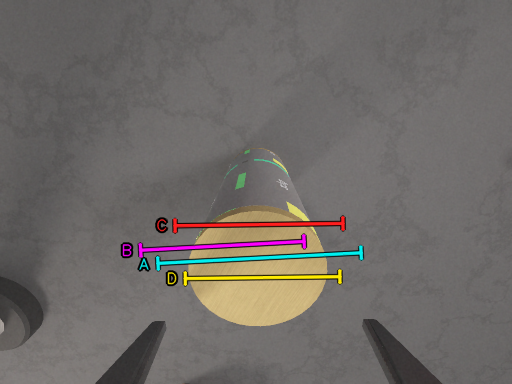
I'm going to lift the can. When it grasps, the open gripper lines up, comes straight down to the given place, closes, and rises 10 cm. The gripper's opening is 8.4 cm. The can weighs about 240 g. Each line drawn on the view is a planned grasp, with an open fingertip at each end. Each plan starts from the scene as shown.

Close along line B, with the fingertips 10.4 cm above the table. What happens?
A finger hits the can on the way in.

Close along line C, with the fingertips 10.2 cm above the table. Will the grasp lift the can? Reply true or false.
true

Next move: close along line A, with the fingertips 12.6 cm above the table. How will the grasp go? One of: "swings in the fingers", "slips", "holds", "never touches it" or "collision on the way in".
holds
